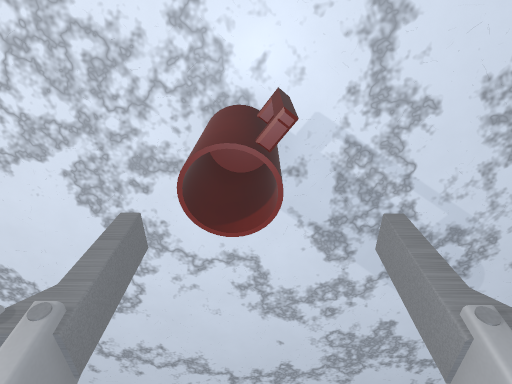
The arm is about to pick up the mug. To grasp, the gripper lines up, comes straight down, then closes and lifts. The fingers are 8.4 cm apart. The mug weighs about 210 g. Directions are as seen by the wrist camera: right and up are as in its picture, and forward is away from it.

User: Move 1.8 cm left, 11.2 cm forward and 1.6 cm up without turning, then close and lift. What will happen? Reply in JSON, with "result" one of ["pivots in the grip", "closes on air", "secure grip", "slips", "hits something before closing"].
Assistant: {"result": "secure grip"}

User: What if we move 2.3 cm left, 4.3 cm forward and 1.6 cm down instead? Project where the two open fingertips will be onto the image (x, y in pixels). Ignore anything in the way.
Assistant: [131, 251] and [297, 252]

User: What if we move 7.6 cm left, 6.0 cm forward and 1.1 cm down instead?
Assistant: [49, 237] and [198, 237]

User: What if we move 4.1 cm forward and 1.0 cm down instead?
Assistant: [175, 240] and [344, 241]
